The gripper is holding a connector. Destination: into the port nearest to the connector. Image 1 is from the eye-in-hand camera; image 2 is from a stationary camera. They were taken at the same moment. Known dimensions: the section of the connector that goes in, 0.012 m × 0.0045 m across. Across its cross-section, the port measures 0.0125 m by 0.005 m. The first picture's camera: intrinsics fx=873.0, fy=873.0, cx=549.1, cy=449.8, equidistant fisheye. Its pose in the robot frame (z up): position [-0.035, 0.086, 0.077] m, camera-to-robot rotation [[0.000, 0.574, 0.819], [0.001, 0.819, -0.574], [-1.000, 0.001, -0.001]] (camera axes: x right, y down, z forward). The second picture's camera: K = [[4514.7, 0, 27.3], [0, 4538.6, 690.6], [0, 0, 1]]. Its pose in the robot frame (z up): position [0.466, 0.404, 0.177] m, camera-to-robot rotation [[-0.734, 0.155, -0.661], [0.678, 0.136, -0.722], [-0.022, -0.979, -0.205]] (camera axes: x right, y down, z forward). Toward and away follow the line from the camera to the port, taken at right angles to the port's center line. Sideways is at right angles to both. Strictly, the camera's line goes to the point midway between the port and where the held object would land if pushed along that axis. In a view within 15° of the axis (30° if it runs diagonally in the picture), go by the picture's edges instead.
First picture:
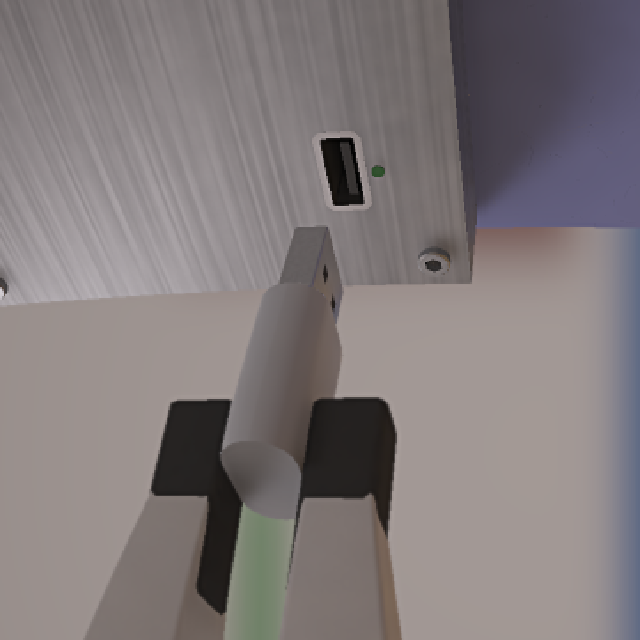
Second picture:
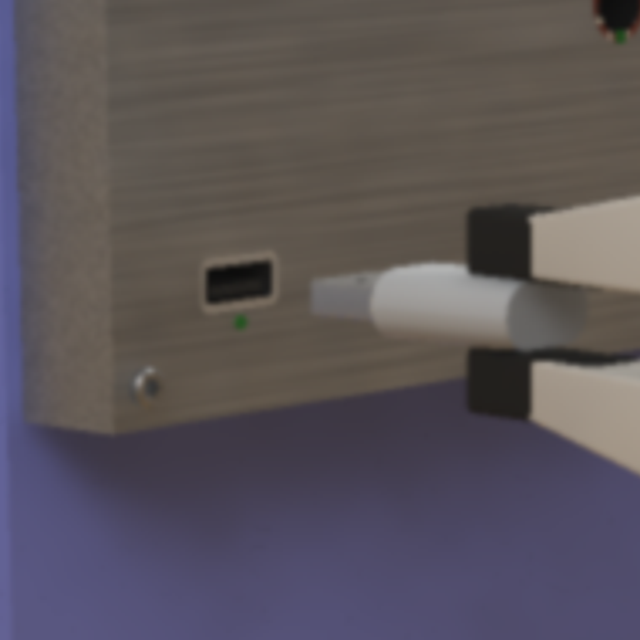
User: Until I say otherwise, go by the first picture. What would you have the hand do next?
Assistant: It's lined up and straight, so push it straight in.
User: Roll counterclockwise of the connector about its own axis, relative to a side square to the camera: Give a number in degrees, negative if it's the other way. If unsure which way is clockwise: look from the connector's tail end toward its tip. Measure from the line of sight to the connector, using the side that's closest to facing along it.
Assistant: 22
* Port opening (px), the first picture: [342, 172]
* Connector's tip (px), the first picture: [320, 259]
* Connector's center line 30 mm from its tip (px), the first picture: [275, 445]
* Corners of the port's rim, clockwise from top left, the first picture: [318, 138], [353, 136], [365, 204], [333, 205]
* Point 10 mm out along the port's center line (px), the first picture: [330, 215]
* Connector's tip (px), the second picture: [342, 293]
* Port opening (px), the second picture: [239, 282]
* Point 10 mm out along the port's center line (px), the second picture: [293, 287]
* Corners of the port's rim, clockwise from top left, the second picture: [205, 267], [271, 258], [272, 296], [206, 305]
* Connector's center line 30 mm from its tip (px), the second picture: [517, 310]
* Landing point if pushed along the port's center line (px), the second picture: [238, 282]
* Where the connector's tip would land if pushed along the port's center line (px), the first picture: [343, 173]
